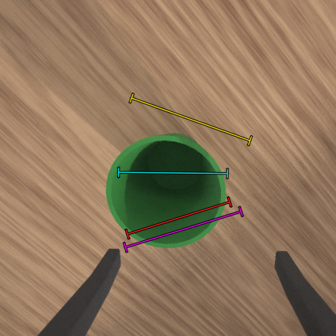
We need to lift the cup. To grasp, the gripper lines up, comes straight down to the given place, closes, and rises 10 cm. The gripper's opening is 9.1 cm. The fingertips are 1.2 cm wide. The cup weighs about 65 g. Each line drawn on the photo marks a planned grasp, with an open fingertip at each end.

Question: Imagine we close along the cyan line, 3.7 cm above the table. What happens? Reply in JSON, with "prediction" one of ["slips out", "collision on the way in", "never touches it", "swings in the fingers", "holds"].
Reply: {"prediction": "holds"}
